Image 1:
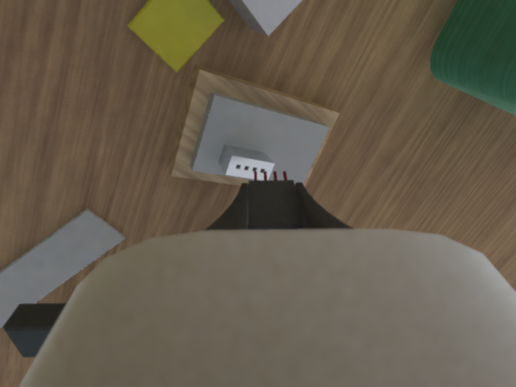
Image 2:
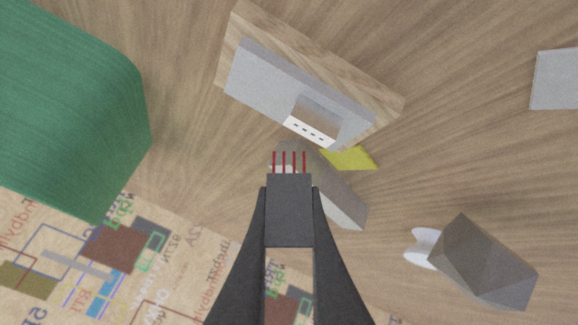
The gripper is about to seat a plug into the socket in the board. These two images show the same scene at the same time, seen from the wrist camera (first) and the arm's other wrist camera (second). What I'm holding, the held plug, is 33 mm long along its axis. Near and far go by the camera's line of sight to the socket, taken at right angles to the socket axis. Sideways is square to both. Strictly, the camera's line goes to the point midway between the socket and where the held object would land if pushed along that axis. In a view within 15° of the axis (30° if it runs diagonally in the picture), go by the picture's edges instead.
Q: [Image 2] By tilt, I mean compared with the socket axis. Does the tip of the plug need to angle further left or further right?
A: Further right

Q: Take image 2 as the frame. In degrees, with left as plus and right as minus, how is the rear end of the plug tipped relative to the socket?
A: -21°

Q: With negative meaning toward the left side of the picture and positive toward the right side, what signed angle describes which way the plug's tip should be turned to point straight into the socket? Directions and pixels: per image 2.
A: +21°

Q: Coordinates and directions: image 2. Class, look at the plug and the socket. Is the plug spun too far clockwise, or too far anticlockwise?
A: anticlockwise

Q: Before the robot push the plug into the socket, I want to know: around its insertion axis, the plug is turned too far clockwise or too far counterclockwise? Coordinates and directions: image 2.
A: Too far counterclockwise

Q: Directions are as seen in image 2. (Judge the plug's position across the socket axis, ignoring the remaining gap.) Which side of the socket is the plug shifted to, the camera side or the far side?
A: The far side, 2.9 mm.

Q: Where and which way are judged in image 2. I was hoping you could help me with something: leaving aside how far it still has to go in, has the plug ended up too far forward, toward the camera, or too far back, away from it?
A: back

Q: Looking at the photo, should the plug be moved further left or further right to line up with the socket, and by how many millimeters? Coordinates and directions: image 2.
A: Further right, 3.8 mm

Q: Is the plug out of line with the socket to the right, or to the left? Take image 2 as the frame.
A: left
